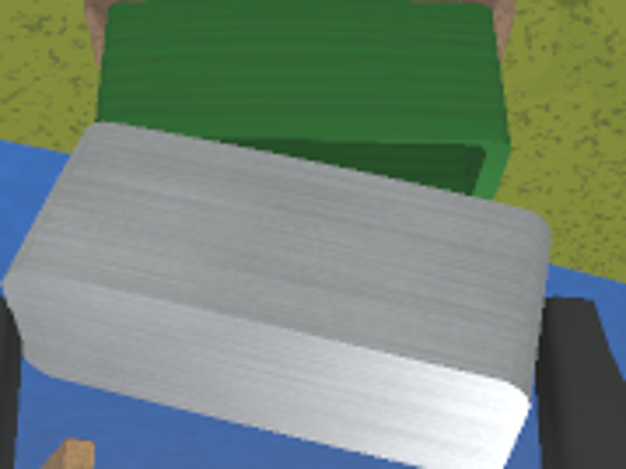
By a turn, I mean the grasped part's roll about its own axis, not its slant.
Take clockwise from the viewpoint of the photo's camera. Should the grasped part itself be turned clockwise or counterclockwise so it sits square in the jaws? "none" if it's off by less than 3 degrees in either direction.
none
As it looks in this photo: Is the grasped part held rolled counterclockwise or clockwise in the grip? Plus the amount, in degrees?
2 degrees clockwise
